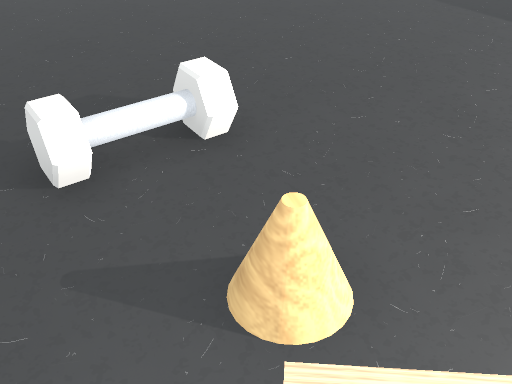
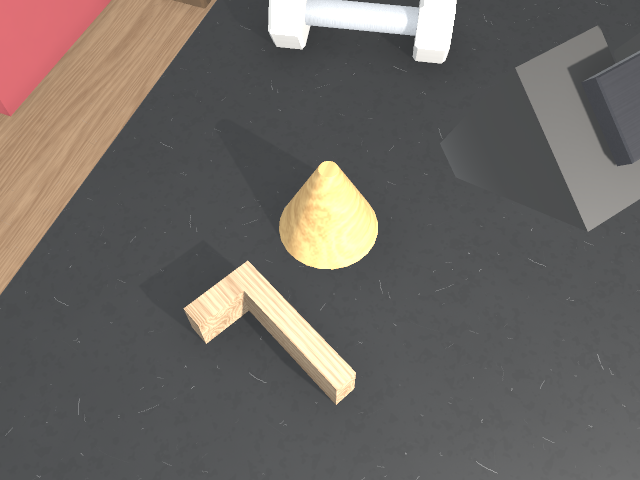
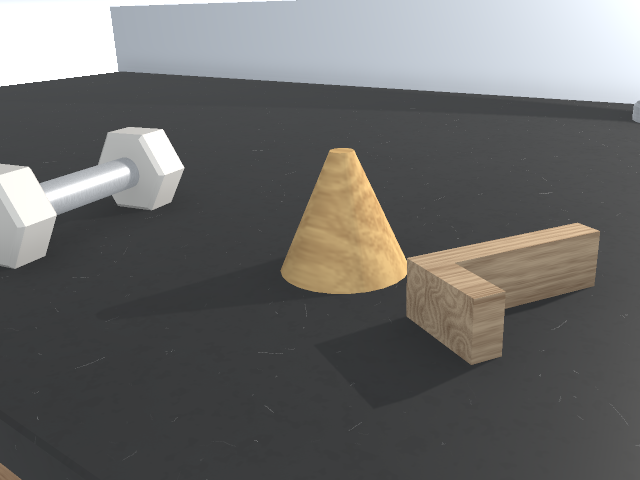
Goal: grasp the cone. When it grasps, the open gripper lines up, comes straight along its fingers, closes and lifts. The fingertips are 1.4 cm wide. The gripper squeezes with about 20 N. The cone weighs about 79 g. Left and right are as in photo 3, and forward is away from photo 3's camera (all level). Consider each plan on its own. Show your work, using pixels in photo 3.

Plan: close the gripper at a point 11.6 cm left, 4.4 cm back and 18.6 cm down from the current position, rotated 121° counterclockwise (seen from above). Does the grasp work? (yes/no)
Open fingertips: (257, 243) and (363, 205)
Their height above the table: 2.3 cm
Way in: clear.
The fingers overlap it by 0.8 cm from their tips.
They meet a corner or a slope.
That's too steep for friction to hold.
Answer: no

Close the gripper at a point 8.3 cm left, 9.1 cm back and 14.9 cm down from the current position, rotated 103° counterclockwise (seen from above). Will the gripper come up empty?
Open fingertips: (296, 197) and (443, 170)
Their height above the table: 5.9 cm
Way in: clear.
Between the pads: nothing. They close 0.7 cm to the side of it.
Answer: Yes
